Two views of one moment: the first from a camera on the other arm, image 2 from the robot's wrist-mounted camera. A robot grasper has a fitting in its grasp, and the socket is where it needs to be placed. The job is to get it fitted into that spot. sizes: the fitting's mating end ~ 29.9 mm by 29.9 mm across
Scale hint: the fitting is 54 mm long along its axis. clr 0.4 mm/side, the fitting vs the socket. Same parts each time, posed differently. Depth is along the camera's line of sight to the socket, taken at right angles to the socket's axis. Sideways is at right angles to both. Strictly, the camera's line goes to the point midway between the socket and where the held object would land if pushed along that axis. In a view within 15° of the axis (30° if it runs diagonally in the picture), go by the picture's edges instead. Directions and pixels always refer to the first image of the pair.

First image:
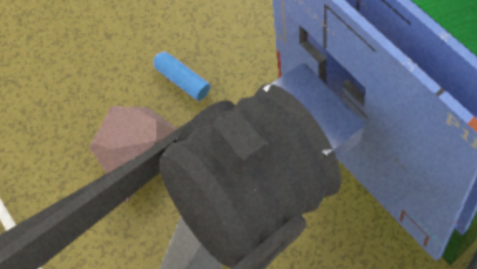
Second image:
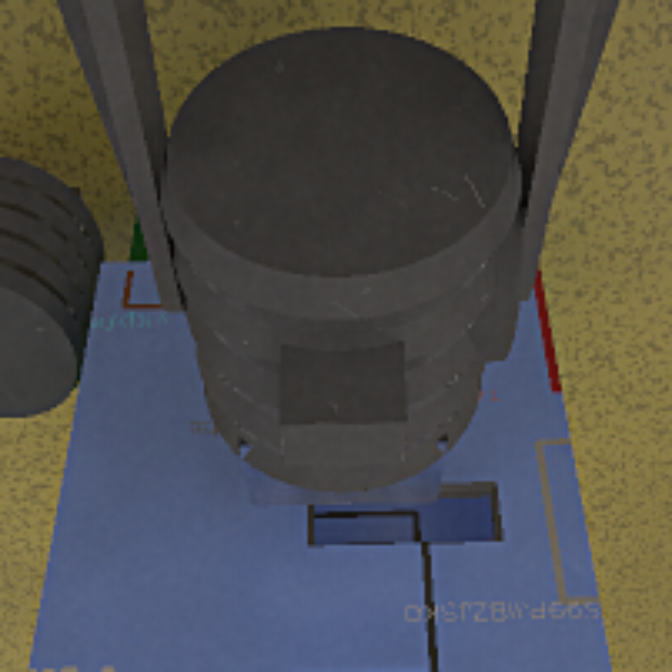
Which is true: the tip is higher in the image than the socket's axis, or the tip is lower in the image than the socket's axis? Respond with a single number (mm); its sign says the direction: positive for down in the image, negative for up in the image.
9.5

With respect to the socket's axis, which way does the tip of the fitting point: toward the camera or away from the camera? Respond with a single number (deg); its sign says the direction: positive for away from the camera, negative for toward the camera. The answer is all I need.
7.6

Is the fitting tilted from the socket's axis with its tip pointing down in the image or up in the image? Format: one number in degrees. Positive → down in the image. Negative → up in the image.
3.4

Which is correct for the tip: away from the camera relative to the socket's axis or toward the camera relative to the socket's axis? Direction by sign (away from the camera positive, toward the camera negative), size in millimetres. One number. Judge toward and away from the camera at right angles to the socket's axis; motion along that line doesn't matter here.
-3.4

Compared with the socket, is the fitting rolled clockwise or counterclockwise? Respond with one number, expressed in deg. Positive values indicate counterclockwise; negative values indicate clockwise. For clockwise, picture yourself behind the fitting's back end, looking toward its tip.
0.0

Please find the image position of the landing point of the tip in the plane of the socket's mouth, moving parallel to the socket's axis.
(350, 99)

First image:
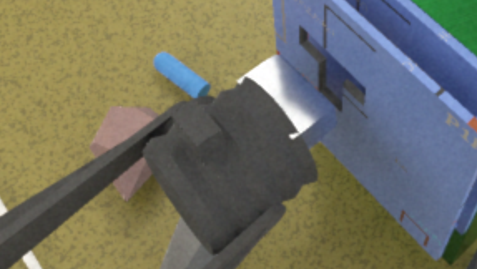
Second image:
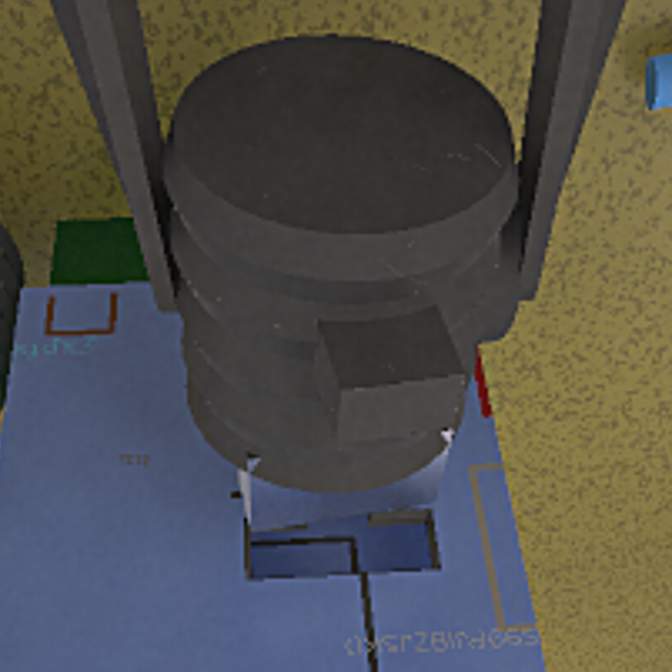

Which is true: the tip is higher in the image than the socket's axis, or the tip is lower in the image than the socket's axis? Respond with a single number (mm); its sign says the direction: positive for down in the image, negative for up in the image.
2.6

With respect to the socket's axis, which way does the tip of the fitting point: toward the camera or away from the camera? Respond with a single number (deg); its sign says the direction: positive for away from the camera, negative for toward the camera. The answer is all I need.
-0.9

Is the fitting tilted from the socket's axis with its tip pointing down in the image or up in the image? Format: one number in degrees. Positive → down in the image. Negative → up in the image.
2.3

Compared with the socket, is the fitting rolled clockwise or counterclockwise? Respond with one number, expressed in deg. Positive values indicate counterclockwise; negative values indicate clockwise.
9.6

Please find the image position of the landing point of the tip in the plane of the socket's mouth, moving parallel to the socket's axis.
(335, 85)

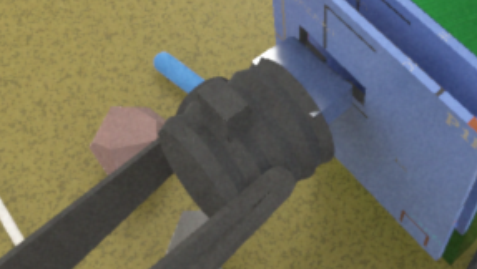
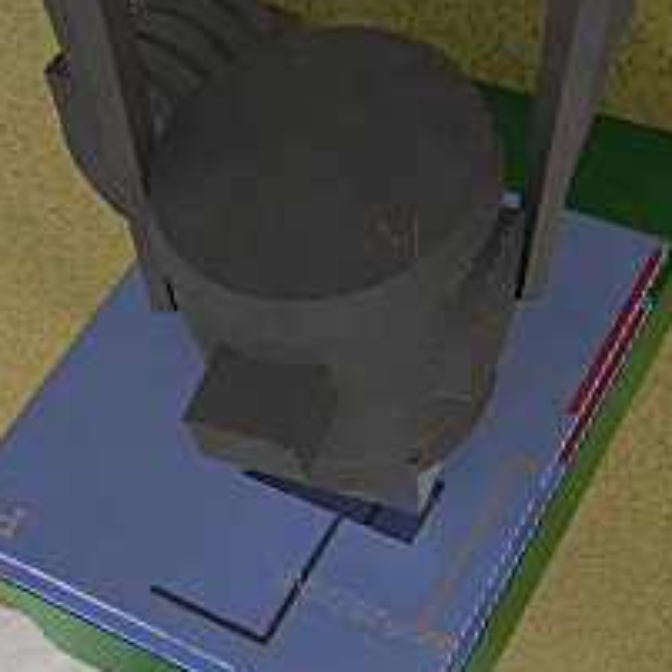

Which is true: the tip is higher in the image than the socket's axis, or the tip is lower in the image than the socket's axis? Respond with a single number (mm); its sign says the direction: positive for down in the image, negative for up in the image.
0.3

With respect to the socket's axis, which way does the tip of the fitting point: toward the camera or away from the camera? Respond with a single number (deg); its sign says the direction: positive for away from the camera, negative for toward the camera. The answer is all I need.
4.4

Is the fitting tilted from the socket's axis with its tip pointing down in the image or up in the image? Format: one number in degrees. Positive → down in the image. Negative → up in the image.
1.6

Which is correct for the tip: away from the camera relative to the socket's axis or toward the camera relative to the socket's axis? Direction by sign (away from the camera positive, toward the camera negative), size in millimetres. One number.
0.2

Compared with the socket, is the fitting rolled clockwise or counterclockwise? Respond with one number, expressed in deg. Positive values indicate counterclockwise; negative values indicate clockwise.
7.2

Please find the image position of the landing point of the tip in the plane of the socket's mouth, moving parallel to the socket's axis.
(331, 80)

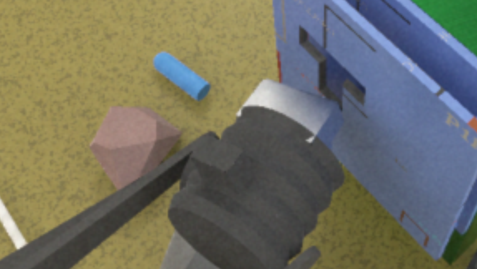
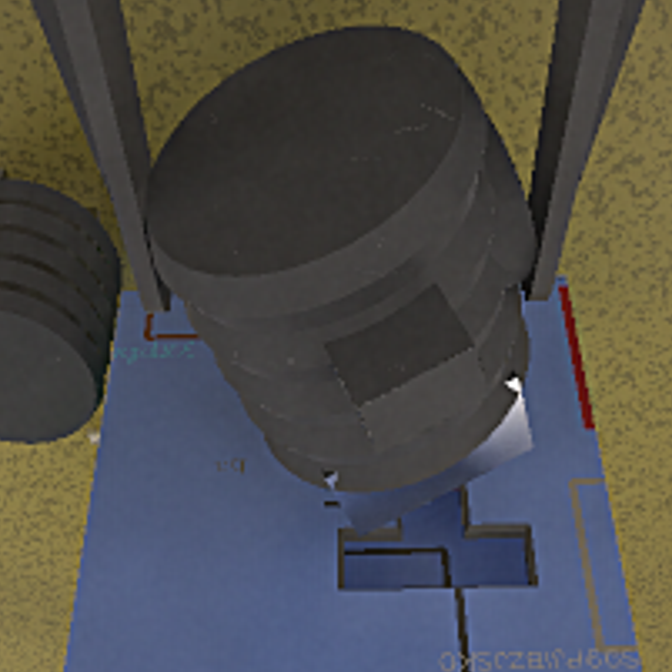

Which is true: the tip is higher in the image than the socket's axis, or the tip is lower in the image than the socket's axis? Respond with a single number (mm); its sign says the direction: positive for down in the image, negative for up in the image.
5.9

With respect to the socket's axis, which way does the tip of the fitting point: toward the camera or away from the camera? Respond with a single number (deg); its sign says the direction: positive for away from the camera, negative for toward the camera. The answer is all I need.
10.1

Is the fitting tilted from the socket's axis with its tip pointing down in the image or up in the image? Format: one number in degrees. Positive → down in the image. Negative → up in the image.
-14.5

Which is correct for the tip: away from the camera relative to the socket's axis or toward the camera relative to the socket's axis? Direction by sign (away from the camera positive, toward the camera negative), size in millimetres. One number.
4.6

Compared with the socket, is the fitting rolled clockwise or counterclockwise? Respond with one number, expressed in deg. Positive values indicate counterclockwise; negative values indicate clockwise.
19.0

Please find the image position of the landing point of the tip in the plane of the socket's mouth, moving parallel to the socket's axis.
(337, 95)

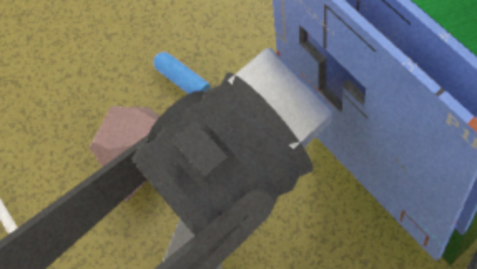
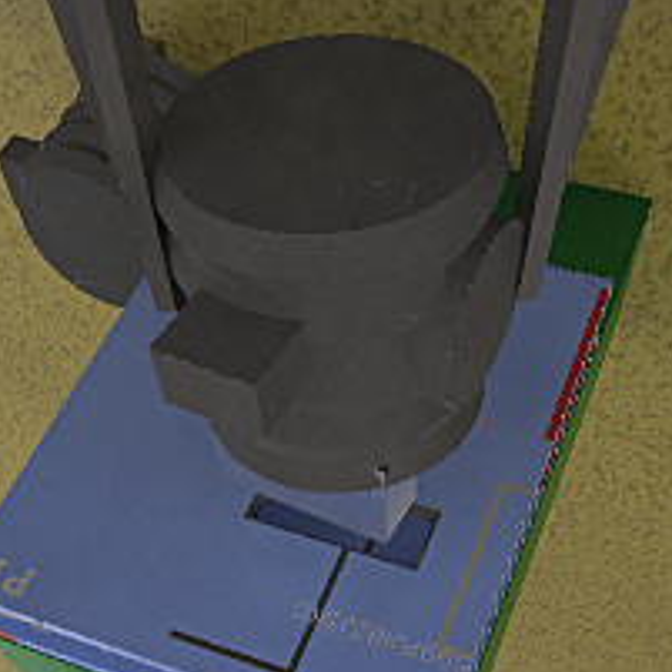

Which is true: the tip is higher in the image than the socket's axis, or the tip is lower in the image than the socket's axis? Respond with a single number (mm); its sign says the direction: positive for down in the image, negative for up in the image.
-2.4

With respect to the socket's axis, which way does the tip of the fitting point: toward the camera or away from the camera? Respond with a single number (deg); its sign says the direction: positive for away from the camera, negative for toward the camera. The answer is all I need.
-3.6

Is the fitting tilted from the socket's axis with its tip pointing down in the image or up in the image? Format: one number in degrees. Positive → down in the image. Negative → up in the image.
-3.5

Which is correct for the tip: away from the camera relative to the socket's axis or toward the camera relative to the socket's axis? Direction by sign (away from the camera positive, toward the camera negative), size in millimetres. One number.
-5.5

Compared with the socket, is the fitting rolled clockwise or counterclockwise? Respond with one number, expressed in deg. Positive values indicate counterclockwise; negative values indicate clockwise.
-6.9

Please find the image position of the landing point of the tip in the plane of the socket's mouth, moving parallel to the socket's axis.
(330, 70)
